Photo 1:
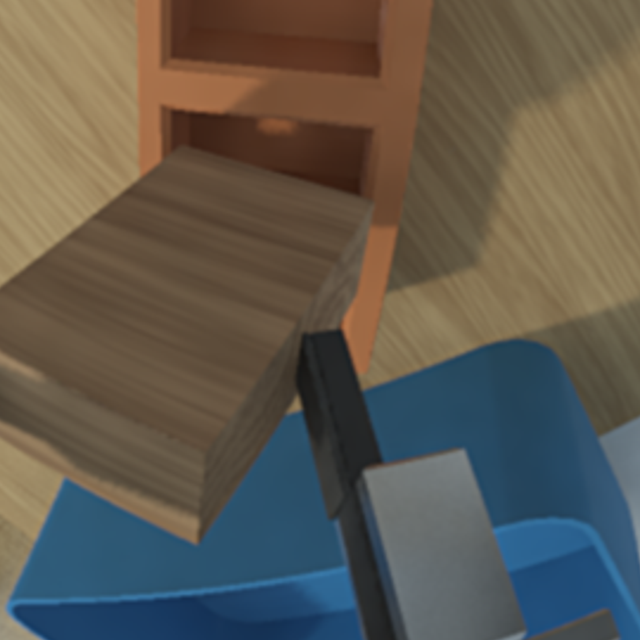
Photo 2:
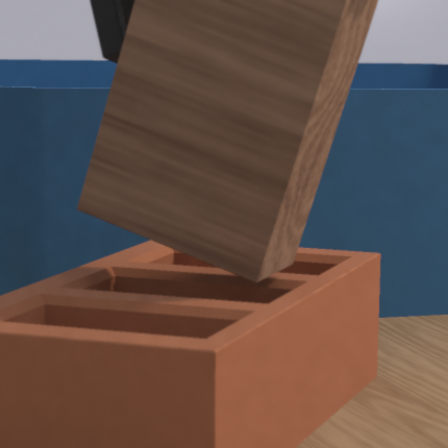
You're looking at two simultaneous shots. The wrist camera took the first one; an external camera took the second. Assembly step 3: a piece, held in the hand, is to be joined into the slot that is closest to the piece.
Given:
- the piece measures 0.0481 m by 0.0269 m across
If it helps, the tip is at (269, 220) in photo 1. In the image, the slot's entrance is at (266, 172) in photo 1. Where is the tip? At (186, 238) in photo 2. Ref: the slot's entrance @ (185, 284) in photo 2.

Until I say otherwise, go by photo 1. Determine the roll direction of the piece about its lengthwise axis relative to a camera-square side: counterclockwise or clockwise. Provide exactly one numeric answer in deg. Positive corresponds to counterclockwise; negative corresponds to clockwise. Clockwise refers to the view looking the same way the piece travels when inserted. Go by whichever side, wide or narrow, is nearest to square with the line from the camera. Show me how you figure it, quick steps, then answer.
Across its tip, its midline runs from (180, 191) to (365, 249)
Square to the camera, that would run from (191, 155) to (347, 284)
So it's rolled about 28° counterclockwise
Answer: +28

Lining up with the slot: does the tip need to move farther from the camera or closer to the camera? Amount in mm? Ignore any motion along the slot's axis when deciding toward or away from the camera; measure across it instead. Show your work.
Photo 1: tip at (269, 220), slot at (266, 172)
Photo 2: tip at (186, 238), slot at (185, 284)
Let g be the gap along the axis, d the offset away from photo 1's camera, and s the offset to the right in photo 1
s ≈ 3.1 mm
In photo 1 it looks 10.8 mm out along the axis: 0.52 g + 0.85 d - 0.01 s = 10.8
In photo 2 it looks 11.3 mm out along the axis: 0.98 g + 0.16 d + 0.09 s = 11.3
Solving: g = 10.2 mm, d = 6.5 mm
Answer: closer, 6.5 mm

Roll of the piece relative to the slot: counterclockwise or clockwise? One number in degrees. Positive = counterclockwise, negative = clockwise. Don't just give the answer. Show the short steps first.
Across its tip, its midline runs from (180, 191) to (365, 249)
Matched to the slot, that would run from (180, 192) to (366, 248)
So it's rolled about 1° clockwise
Answer: -1

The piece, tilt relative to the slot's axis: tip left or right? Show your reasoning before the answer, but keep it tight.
Tip at (269, 220)
50 mm back along its center line: (155, 349)
If it were straight, that would be at (234, 372)
The difference has a component of 82.4 px left
At about 5.5 px/mm, that's 82.4 / 5.5 = 15.0 mm
Its back end leans asin(15.0 / 50) = 17° that way, so its tip points right
Answer: right

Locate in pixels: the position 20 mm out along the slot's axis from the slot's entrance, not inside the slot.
(255, 218)

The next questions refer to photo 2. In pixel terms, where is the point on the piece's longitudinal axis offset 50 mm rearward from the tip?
(245, 42)

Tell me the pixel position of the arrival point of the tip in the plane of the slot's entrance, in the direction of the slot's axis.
(186, 278)

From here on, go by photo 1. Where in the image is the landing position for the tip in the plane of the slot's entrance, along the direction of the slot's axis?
(274, 197)

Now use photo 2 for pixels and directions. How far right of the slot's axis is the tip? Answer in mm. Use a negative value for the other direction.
+0.3

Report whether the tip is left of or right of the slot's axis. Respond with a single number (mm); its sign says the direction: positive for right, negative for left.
+0.3
